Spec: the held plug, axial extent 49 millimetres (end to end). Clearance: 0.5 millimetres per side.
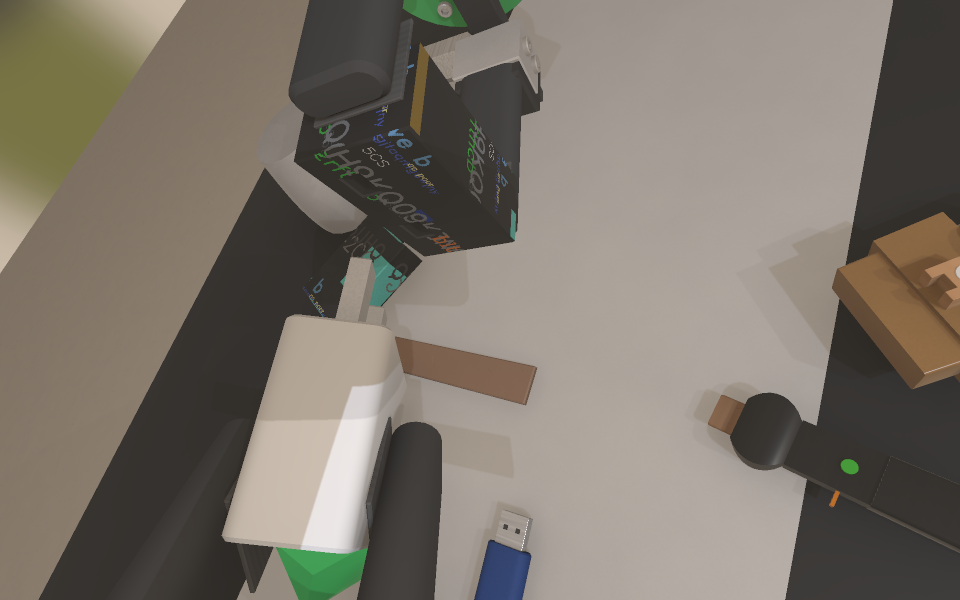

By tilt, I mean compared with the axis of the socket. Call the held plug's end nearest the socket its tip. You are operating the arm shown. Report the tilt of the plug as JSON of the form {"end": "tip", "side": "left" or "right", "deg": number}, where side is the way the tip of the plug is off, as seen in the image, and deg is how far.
{"end": "tip", "side": "right", "deg": 4}

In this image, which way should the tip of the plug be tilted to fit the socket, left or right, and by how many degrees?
Left, 4 degrees

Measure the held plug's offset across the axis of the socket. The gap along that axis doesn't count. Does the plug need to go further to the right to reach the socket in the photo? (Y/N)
Y

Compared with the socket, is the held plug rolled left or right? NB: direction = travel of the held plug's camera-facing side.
right

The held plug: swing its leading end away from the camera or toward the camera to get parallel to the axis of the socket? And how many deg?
toward, 6 degrees

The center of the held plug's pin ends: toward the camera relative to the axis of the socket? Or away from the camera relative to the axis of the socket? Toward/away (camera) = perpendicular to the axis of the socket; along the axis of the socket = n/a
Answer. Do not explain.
toward

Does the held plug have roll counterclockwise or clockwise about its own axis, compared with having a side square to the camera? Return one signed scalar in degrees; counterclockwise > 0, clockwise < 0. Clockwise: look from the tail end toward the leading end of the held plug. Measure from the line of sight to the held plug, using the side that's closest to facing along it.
+13
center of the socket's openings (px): (391, 210)
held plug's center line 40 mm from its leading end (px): (328, 486)
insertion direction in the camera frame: [0.05, -0.94, 0.33]
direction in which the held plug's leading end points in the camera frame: [0.10, -0.90, 0.43]
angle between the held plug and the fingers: 38 degrees
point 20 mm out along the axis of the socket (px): (381, 289)
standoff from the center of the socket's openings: 21.1 mm
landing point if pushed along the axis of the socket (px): (383, 203)
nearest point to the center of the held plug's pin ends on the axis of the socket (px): (380, 294)
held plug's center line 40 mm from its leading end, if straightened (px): (344, 488)
